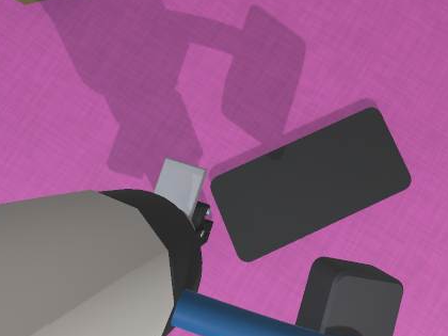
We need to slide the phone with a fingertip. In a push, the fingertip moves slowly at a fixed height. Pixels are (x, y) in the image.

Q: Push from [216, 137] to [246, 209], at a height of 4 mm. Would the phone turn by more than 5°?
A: Yes.
